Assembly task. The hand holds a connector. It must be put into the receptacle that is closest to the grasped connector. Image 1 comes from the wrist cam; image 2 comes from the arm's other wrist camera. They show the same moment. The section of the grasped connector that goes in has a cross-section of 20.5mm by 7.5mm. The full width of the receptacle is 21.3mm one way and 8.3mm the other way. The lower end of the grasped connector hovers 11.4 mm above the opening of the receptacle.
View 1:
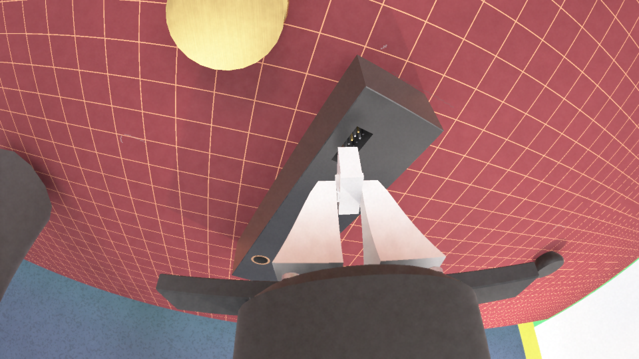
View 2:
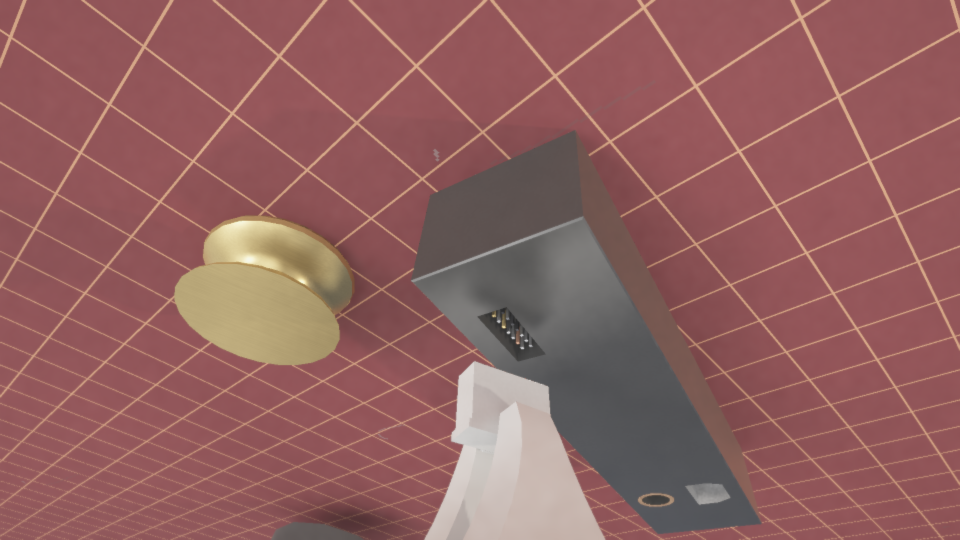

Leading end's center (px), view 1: (346, 165)
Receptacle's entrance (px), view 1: (351, 147)
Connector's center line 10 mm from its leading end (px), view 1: (348, 183)
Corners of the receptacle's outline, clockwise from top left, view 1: (357, 126), (373, 134), (346, 166), (331, 159)
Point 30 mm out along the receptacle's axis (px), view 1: (357, 200)
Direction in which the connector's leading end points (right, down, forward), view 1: [-0.04, -0.74, 0.67]
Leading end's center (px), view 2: (503, 380)
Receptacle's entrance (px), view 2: (512, 336)
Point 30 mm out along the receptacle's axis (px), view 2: (507, 450)
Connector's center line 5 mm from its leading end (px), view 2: (504, 399)
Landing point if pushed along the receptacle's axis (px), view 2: (505, 341)
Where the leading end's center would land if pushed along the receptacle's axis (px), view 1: (344, 147)
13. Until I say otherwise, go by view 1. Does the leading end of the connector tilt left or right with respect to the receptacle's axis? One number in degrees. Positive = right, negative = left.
-1.3
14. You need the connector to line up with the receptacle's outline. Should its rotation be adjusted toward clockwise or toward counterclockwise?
It should be adjusted toward clockwise.
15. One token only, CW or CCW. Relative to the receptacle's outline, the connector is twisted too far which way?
CCW
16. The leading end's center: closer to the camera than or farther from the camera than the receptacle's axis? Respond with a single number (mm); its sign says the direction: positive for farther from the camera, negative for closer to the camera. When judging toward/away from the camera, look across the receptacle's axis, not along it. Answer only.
-0.5
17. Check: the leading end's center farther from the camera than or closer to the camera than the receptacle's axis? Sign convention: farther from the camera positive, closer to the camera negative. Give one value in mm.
-0.5
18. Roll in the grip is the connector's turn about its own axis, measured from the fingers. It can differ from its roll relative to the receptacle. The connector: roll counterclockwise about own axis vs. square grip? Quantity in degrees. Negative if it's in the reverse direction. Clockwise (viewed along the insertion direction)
0.0
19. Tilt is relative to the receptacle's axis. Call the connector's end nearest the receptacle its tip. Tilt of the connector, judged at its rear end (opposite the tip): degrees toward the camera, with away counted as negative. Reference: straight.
-2.6°
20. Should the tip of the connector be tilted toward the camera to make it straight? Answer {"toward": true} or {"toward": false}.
{"toward": false}
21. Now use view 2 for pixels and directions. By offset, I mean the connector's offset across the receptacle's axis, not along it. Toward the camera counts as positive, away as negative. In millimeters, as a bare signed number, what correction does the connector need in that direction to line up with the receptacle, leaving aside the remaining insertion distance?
2.6
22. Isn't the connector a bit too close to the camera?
No
